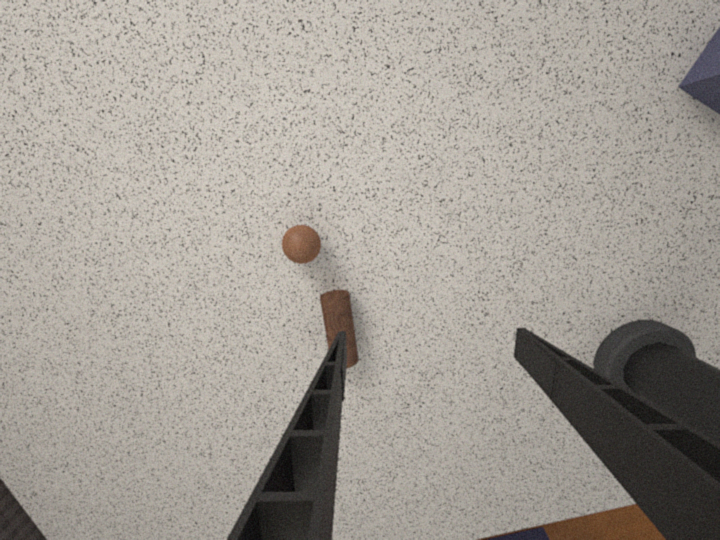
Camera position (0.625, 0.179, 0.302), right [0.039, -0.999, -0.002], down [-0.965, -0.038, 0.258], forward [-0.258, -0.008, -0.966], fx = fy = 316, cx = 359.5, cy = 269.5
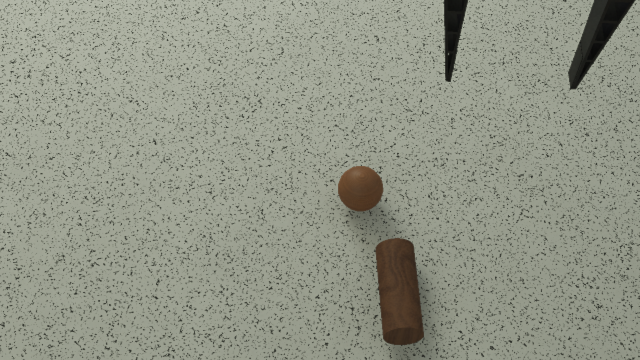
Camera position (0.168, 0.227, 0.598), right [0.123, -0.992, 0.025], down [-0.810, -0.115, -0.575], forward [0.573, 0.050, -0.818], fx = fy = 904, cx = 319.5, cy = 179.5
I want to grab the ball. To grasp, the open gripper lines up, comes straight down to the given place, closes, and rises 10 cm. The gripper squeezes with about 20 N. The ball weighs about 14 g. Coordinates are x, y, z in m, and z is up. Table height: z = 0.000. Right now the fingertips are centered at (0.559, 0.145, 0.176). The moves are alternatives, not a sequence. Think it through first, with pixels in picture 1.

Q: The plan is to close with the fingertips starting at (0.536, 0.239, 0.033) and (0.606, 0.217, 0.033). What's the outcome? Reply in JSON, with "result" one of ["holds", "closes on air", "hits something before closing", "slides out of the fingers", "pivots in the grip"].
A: Open fingertips: (289, 286) and (314, 207)
Their height above the table: 0.033 m
Way in: clear.
The fingers overlap it by 0.003 m from their tips.
They meet a corner or a slope.
That's too steep for friction to hold.
Answer: {"result": "slides out of the fingers"}

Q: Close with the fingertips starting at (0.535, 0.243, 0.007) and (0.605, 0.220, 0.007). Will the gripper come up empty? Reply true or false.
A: Open fingertips: (291, 278) and (314, 206)
Their height above the table: 0.007 m
Way in: clear.
The fingers overlap it by 0.029 m from their tips.
Width at the pads: 0.035 m
Once gripped, the pads press on it head-on.
Weight: about 14 g
Center of mass: (301, 244), 0.001 m horizontally from the middle of where it's gripped
The pads can hold that.
Answer: false

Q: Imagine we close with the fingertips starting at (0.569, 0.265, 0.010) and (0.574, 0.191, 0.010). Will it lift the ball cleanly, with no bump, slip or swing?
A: Open fingertips: (266, 243) and (345, 241)
Their height above the table: 0.010 m
Way in: clear.
The fingers overlap it by 0.026 m from their tips.
Width at the pads: 0.035 m
Once gripped, the pads press on it head-on.
Weight: about 14 g
Center of mass: (301, 244), 0.000 m horizontally from the middle of where it's gripped
The pads can hold that.
Answer: Yes
